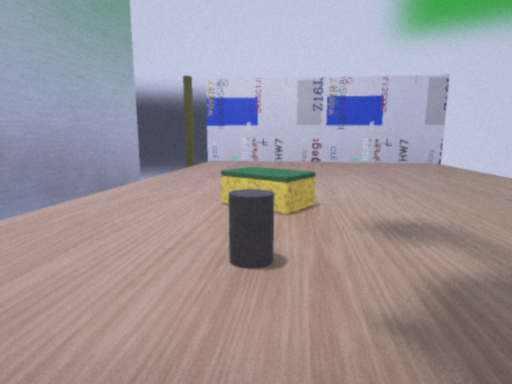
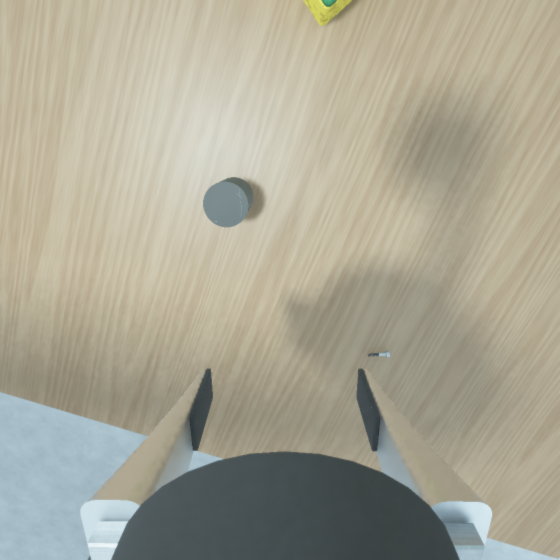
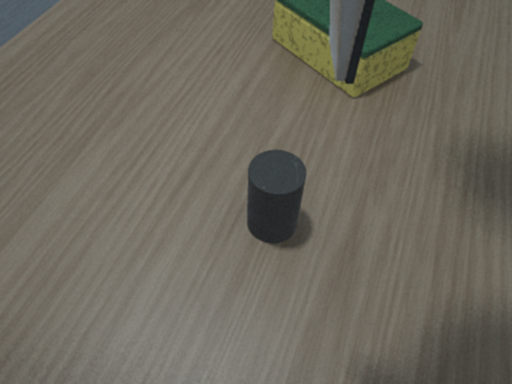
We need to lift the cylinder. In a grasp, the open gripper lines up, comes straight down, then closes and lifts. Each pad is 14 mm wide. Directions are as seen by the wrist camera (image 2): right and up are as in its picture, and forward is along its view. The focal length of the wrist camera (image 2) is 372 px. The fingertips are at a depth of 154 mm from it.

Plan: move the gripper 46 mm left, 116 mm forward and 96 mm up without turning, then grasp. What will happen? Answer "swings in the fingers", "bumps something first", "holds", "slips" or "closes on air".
holds

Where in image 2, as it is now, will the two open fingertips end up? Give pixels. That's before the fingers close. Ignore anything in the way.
[177, 206] and [260, 206]

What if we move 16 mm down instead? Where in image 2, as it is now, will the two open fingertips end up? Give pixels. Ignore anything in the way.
[212, 421] and [357, 422]

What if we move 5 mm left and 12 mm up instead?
[201, 355] and [345, 355]

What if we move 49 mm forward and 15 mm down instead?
[228, 386] and [338, 386]

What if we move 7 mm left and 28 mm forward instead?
[207, 366] and [330, 366]

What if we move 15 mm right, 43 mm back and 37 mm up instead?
[236, 297] and [437, 297]

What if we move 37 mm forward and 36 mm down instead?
[225, 432] and [342, 433]

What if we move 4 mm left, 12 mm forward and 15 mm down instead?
[207, 409] and [341, 410]
